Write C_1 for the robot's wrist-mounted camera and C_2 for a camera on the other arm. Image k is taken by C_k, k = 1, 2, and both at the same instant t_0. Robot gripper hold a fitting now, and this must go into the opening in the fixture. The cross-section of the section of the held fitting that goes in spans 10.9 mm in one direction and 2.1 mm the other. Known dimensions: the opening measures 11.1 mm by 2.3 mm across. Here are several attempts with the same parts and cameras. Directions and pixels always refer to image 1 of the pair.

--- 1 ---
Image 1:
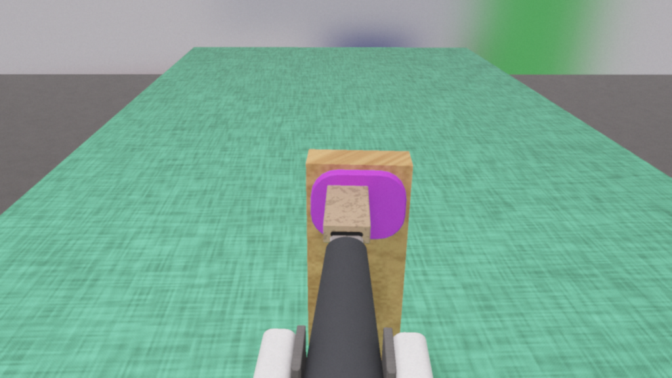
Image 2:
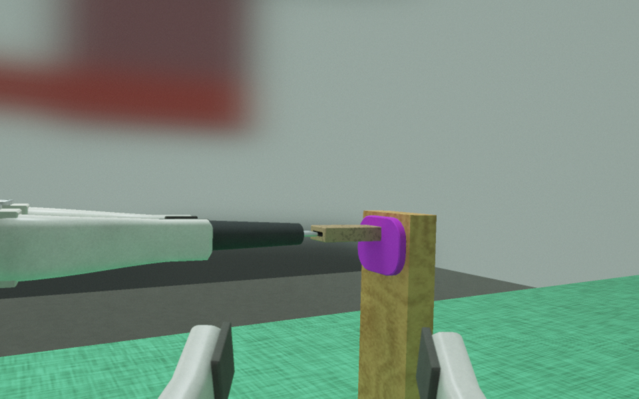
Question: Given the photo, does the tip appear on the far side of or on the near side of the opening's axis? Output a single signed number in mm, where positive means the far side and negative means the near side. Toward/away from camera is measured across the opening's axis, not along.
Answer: 0
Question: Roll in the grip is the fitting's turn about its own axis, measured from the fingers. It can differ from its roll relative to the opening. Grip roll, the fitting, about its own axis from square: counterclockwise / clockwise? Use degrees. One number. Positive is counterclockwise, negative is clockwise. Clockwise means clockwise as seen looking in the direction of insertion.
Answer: 0.0
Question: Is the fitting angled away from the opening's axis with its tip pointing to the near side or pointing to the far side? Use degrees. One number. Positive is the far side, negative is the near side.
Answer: 0.0
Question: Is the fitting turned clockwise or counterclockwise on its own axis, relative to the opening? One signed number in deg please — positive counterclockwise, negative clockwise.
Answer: 0.0
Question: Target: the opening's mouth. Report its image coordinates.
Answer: x=346, y=234

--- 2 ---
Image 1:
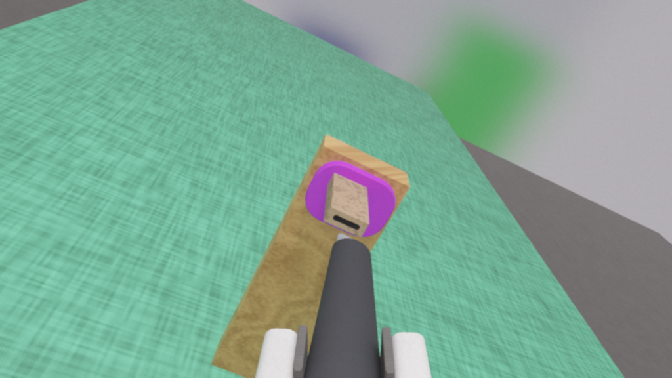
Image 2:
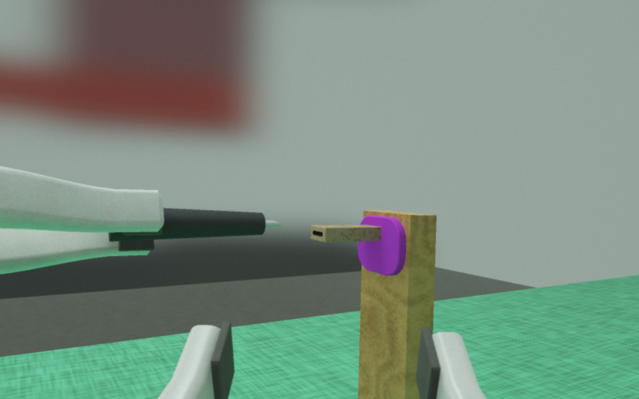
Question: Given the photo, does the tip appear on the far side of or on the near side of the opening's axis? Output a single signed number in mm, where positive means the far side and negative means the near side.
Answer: -5
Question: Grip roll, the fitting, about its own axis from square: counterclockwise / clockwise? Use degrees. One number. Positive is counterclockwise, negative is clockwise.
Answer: -27.5
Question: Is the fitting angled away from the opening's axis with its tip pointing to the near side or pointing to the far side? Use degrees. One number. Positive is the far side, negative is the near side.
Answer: +1.2
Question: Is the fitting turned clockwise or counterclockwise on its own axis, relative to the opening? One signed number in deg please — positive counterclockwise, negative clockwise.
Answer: -1.8
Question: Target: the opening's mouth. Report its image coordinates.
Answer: x=346, y=222

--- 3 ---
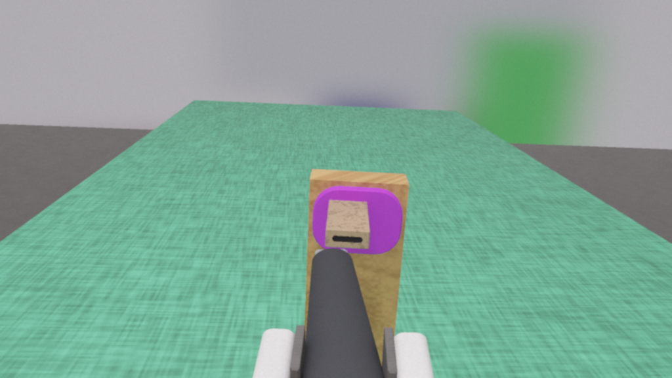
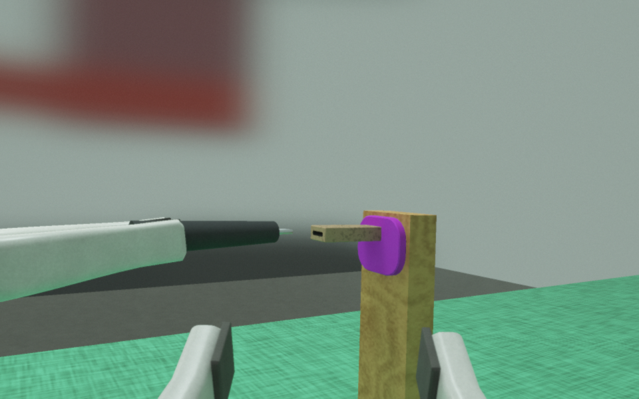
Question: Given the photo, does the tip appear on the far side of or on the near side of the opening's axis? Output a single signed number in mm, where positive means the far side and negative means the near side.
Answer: -1
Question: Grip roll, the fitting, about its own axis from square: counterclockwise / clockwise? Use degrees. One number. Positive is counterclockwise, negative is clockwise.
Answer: 0.0
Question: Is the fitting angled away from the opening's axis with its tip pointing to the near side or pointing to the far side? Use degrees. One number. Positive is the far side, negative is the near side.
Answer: -1.3
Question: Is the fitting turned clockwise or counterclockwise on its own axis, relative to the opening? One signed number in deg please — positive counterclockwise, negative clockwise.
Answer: +2.0
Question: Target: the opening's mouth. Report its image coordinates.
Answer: x=347, y=239

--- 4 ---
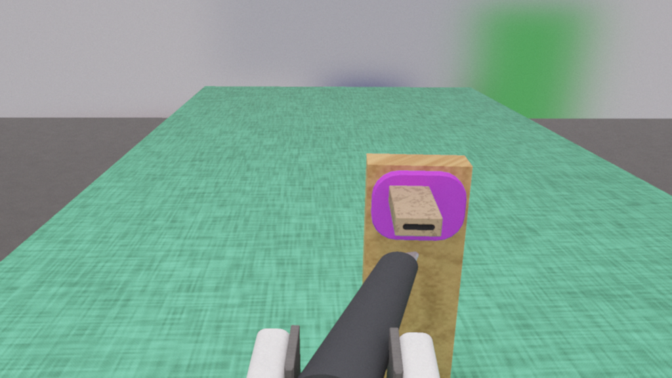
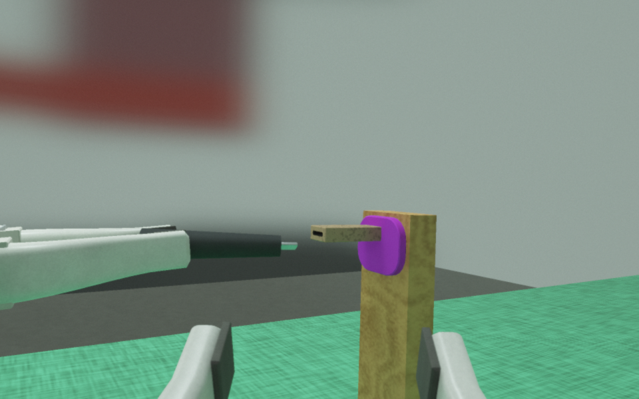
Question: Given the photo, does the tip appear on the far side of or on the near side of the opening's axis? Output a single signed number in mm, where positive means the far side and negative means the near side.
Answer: +5
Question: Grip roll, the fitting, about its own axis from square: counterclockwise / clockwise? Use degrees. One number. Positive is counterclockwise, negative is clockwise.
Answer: +17.2
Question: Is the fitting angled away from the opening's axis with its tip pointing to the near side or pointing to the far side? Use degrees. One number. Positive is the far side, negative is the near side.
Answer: +5.4
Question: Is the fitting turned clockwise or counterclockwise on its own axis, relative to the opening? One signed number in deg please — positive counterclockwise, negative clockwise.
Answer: +17.2
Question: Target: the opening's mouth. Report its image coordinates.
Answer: x=418, y=227

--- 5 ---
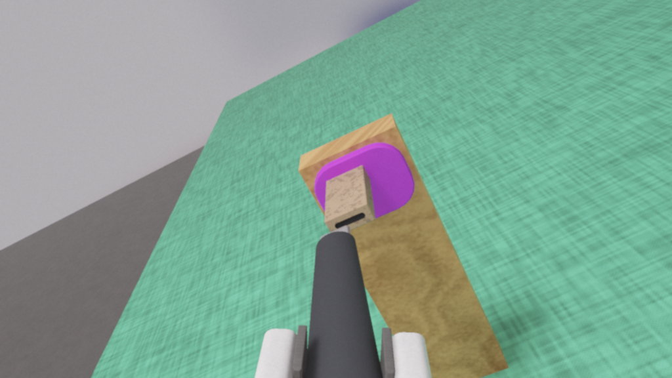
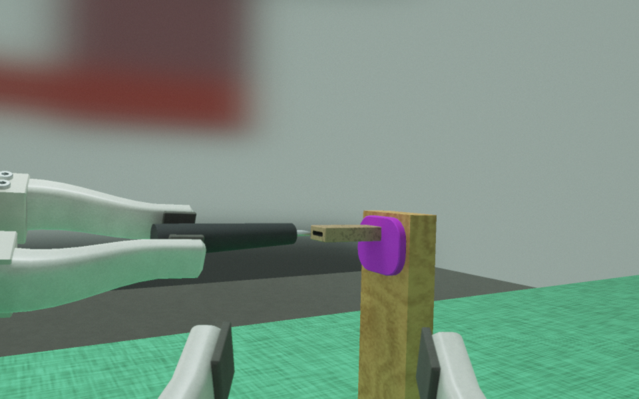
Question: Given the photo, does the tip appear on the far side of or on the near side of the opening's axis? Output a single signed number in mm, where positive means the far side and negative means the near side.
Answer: +2
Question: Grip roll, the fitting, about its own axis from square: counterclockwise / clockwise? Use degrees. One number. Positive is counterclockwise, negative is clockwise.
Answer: +27.3
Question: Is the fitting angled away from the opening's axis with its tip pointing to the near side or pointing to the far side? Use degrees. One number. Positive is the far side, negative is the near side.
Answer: -1.2
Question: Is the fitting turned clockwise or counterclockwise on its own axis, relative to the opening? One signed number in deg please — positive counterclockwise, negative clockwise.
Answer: +0.4
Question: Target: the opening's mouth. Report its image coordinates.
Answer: x=350, y=220
